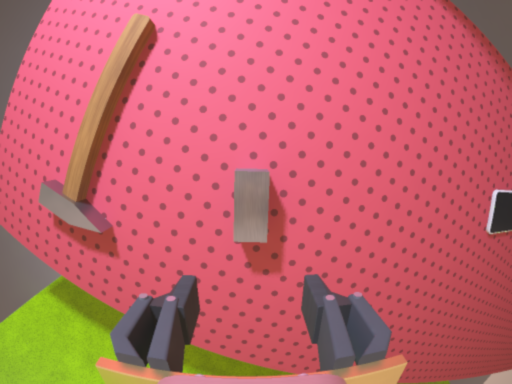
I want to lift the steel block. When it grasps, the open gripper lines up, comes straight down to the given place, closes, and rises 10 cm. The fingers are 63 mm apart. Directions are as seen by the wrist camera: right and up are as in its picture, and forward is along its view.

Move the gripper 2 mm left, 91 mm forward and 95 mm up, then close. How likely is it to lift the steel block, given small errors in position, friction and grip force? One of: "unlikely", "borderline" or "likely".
borderline

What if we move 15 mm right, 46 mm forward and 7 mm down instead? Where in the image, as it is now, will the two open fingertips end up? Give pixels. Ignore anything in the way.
(231, 280) and (310, 278)

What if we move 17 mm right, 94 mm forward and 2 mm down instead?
(237, 257) and (302, 256)
